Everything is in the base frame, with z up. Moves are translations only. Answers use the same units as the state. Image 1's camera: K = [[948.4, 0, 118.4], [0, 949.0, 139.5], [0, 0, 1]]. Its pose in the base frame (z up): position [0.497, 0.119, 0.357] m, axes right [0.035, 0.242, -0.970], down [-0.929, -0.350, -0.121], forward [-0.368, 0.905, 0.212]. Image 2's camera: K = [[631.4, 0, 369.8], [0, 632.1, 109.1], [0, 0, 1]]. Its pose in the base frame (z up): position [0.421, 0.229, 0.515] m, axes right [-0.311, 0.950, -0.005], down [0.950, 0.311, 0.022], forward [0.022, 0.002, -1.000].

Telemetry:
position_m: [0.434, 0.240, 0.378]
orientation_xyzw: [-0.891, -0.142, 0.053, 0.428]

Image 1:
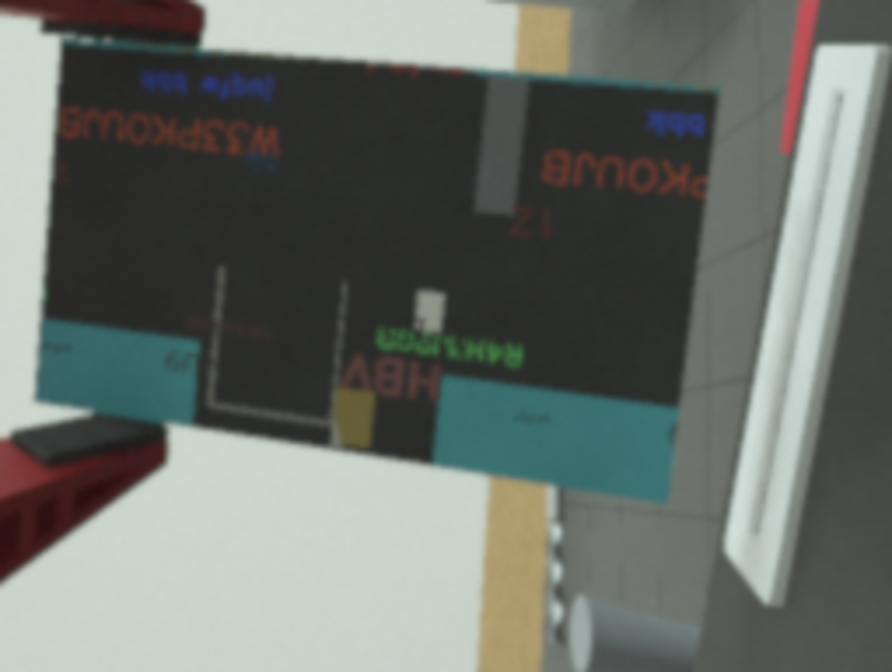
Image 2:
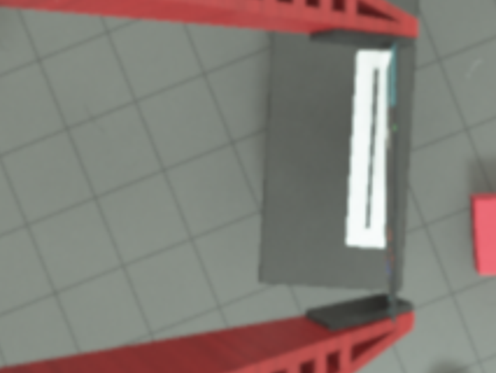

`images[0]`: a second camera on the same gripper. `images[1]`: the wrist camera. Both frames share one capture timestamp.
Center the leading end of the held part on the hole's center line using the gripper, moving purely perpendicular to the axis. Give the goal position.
[0.435, 0.236, 0.378]
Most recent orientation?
[-0.891, -0.142, 0.053, 0.428]
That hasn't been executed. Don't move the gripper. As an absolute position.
[0.434, 0.240, 0.378]
